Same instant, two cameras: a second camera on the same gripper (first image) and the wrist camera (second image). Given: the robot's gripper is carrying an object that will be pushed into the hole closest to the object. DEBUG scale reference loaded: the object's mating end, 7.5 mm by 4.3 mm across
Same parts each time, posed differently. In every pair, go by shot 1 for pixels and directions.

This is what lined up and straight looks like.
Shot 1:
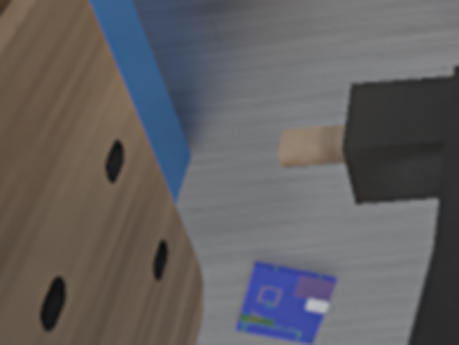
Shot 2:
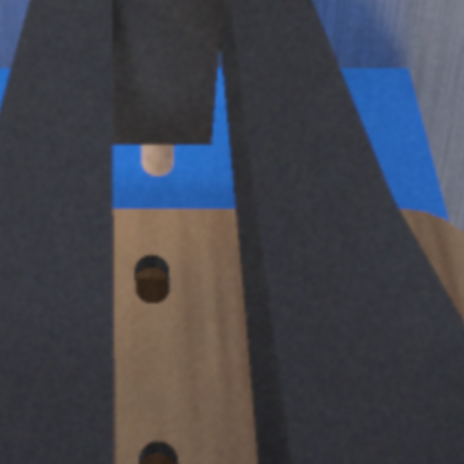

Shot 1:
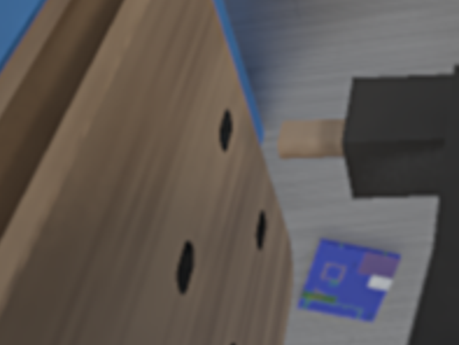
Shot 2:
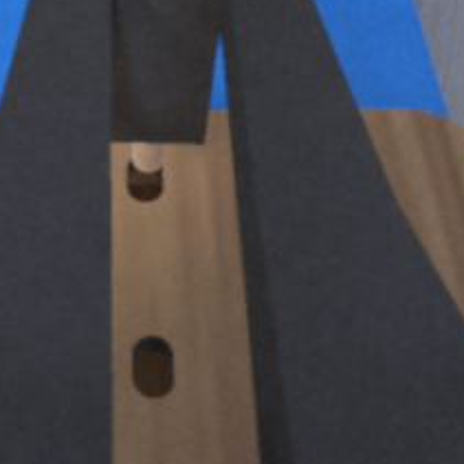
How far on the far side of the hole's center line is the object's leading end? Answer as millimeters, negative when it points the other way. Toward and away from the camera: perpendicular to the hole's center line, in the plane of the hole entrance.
-2.5
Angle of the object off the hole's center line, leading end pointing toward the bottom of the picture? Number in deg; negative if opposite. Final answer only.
-2
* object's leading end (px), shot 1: (282, 139)
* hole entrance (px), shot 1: (226, 130)
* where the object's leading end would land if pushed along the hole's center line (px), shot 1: (222, 144)
